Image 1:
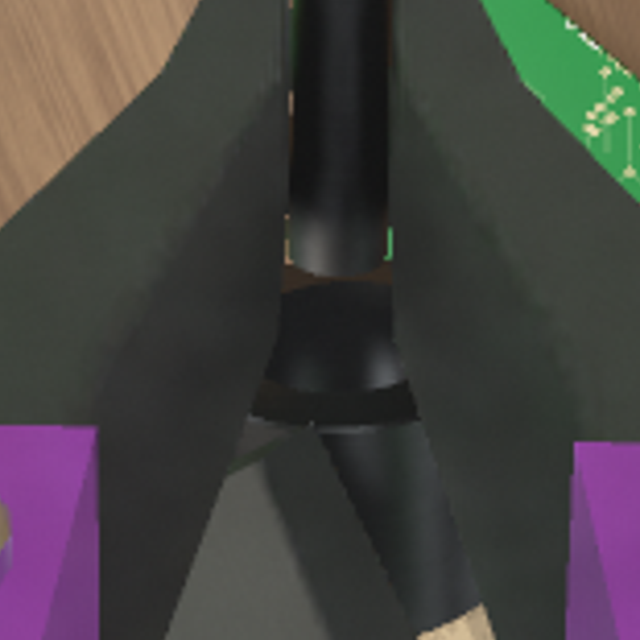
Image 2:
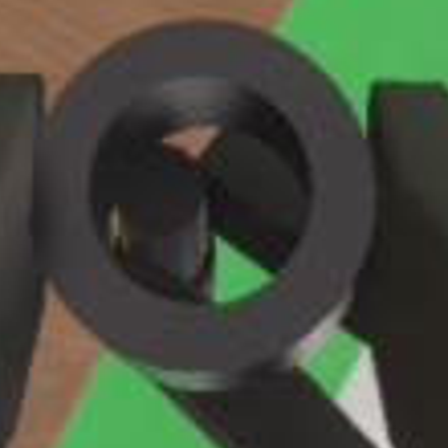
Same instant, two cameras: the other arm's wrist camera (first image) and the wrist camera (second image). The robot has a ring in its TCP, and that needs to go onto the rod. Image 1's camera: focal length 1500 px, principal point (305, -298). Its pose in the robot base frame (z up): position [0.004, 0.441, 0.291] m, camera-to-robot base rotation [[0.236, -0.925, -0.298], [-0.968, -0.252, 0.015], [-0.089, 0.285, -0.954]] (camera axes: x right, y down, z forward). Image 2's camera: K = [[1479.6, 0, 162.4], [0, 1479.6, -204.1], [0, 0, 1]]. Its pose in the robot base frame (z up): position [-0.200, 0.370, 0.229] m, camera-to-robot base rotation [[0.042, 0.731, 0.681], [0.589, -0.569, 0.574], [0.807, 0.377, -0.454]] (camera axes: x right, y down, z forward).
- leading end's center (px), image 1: (343, 332)
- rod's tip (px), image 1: (337, 252)
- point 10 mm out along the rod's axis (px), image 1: (334, 361)
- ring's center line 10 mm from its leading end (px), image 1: (350, 445)
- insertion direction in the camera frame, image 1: [0.02, -0.99, -0.10]
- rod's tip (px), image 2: (159, 188)
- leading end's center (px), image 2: (210, 226)
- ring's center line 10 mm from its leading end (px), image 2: (204, 204)
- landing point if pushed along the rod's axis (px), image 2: (210, 236)
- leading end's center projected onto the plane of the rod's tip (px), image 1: (344, 288)

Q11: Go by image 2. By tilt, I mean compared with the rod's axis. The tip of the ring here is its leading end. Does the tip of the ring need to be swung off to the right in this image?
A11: No.

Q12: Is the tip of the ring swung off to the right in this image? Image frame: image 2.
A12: Yes.

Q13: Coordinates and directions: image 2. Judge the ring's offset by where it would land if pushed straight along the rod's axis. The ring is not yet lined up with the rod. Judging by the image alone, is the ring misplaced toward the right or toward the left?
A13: Toward the right

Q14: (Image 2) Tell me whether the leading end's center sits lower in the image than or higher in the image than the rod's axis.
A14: lower

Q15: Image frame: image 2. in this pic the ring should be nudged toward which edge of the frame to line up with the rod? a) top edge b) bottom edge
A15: a

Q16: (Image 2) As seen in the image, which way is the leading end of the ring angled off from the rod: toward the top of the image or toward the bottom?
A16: top

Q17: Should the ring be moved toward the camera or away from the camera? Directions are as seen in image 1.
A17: away from the camera

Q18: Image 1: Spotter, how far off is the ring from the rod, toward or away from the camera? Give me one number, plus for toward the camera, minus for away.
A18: +6.4 mm

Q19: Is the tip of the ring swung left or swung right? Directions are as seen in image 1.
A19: It's swung left.

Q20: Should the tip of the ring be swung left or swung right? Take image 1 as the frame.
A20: It should be swung right.
